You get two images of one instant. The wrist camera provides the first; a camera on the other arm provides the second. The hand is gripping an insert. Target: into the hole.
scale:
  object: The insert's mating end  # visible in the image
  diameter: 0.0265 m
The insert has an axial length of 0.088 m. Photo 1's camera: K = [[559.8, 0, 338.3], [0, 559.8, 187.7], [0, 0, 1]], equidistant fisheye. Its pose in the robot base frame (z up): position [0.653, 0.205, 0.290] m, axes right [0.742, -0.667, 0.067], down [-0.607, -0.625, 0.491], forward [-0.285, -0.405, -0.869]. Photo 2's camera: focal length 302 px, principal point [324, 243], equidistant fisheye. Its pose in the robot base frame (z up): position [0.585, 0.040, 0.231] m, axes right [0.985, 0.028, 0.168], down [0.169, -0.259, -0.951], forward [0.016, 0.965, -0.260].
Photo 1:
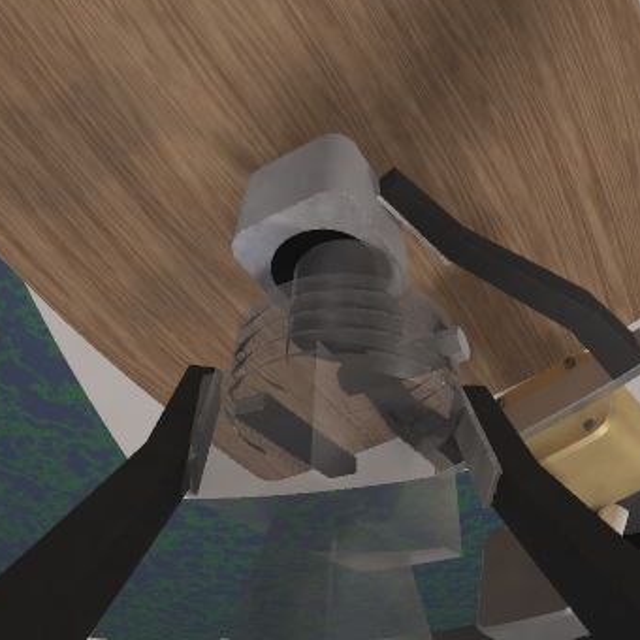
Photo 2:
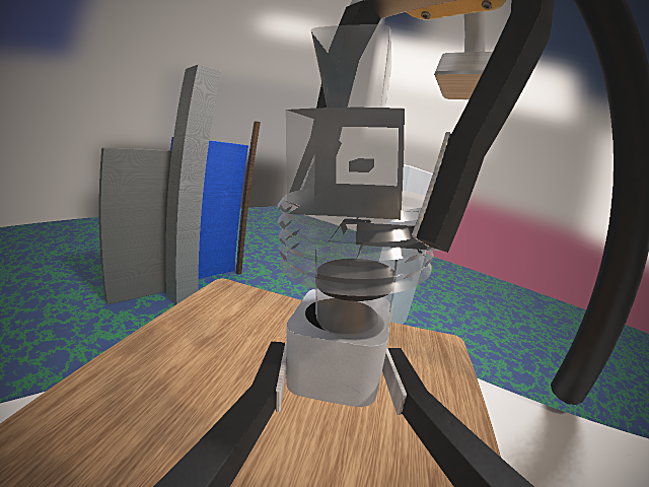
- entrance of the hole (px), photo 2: [341, 314]
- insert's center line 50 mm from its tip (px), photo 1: [343, 461]
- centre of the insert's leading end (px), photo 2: [353, 317]
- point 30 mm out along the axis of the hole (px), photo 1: [320, 365]
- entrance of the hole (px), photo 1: [323, 271]
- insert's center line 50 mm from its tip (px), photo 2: [358, 172]
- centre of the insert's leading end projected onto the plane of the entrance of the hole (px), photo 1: [346, 272]
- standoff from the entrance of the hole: 1 mm
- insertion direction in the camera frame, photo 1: [0.01, -0.56, 0.83]

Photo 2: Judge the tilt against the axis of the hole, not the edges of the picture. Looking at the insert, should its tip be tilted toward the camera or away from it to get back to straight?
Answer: toward

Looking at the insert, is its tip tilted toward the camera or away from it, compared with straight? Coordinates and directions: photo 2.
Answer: away
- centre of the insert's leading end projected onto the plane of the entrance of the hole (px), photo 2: [353, 320]
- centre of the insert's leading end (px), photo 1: [346, 275]

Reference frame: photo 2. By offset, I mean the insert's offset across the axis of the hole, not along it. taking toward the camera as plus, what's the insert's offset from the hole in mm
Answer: +4 mm

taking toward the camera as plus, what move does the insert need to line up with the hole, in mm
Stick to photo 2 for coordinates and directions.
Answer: -4 mm

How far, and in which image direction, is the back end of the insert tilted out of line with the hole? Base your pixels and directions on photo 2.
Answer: 3° to the left

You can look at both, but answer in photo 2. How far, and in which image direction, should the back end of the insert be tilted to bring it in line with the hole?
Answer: 3° to the right
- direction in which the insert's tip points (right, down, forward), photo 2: [0.00, 0.95, 0.31]
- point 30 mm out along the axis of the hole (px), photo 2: [349, 234]
